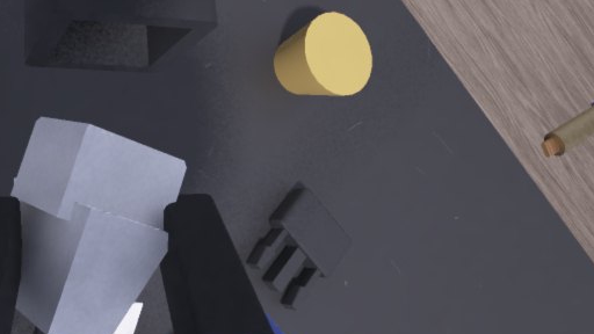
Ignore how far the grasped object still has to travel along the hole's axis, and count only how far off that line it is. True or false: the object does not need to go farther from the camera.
True
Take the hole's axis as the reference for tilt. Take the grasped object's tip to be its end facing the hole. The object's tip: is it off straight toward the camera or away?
Toward, by 6.9°.
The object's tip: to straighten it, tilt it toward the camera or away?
Away, by 6.9°.
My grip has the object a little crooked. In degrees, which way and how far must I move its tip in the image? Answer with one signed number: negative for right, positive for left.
20.8°
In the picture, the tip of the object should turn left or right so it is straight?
left
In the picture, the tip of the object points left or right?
right
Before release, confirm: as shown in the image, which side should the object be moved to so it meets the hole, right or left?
Right
